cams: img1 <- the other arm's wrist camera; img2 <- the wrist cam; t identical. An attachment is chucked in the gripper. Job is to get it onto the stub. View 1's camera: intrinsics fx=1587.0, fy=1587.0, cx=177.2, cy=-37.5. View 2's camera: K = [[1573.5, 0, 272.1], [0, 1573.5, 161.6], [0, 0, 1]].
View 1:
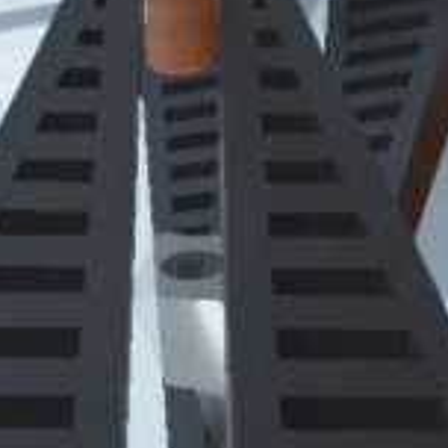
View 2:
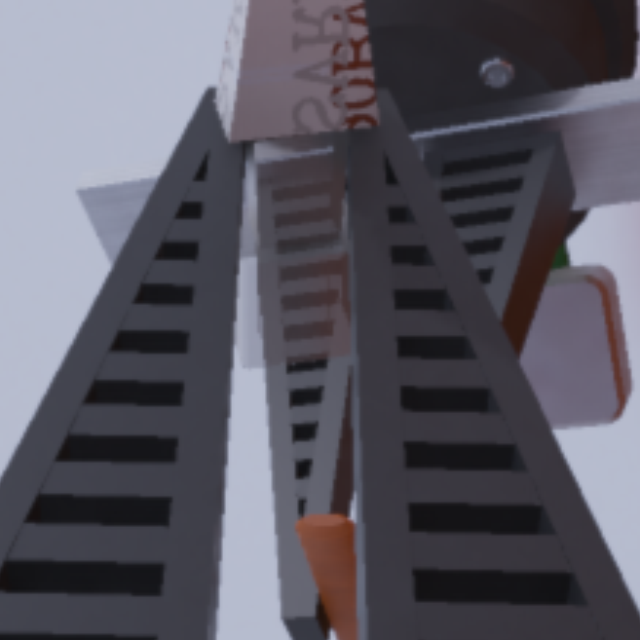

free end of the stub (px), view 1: [181, 67]
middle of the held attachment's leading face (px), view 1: [192, 265]
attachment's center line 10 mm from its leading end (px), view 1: [218, 328]
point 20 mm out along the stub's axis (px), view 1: [182, 216]
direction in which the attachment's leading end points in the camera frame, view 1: [-0.30, -0.81, -0.50]
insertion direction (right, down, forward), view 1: [-0.01, -0.87, -0.49]
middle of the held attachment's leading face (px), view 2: [292, 335]
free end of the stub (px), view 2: [322, 519]
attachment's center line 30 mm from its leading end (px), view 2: [296, 107]
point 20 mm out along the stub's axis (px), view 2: [274, 384]
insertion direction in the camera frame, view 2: [0.27, 0.83, 0.48]
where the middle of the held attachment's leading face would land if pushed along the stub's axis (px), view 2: [340, 475]
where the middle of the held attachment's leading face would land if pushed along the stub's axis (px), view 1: [191, 106]

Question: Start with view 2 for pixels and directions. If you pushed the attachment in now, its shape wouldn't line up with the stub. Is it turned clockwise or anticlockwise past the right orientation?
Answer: It's turned anticlockwise past it.

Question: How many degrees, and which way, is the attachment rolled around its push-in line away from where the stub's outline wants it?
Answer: 31.4° counterclockwise.

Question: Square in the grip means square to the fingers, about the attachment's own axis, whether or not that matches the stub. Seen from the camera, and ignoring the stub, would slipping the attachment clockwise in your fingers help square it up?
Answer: Yes

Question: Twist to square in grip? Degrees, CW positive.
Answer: +13.1°

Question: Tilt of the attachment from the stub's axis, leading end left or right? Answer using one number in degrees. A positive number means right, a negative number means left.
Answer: -14.9

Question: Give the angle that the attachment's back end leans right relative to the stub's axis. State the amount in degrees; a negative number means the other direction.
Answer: +14.9

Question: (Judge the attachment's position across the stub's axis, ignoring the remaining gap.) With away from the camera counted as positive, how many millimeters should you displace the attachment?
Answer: -6.2 mm

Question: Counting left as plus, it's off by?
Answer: -3.6 mm

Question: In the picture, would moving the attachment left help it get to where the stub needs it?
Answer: Yes

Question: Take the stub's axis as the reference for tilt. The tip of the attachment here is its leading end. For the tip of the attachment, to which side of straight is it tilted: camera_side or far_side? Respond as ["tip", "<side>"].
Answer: ["tip", "far_side"]

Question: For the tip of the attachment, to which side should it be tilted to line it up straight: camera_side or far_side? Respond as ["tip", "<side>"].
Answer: ["tip", "camera_side"]

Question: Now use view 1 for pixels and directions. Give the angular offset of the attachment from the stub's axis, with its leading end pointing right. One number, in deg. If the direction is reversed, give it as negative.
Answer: -16.9

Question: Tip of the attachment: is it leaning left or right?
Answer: Left.

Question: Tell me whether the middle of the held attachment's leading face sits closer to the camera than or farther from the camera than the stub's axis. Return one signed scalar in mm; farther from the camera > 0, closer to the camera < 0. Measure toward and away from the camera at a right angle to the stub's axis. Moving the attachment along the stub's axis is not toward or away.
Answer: -7.1

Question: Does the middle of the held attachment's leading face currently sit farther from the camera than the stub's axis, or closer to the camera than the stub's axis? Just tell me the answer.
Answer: closer
